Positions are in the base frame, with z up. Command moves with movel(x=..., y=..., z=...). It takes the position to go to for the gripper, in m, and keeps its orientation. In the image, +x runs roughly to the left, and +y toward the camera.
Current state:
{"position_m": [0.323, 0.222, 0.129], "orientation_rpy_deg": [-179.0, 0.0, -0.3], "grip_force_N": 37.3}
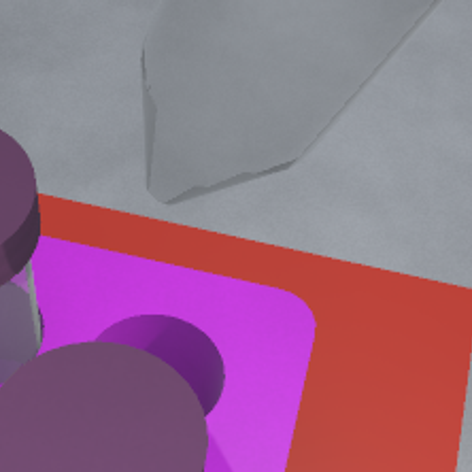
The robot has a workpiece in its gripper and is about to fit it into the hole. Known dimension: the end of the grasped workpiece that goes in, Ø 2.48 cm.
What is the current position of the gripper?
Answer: [0.323, 0.222, 0.129]

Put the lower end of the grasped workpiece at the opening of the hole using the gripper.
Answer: movel(x=0.323, y=0.226, z=0.087)

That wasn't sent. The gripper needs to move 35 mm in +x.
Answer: movel(x=0.358, y=0.222, z=0.129)
